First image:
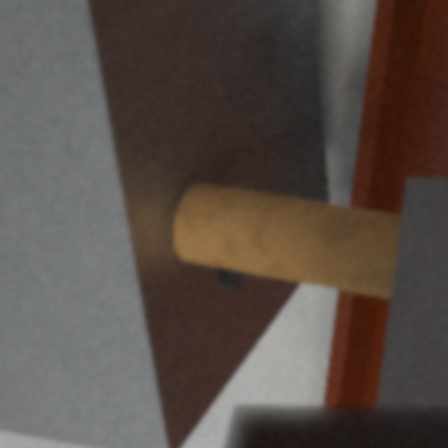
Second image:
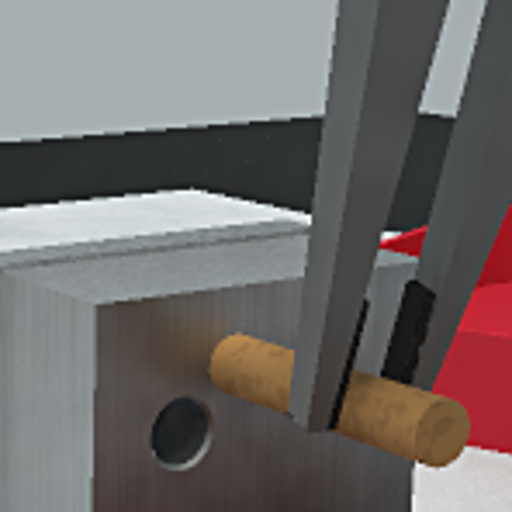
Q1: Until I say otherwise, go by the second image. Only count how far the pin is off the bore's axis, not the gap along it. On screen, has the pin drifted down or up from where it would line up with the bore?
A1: Up

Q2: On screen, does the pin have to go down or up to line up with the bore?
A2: Down

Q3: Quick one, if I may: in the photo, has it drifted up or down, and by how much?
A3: Up, 12 mm

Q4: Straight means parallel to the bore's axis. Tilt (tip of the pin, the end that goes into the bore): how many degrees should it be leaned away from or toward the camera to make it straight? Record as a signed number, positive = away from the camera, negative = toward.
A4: -3°

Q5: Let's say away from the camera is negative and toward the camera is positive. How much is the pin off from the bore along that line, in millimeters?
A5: -4 mm
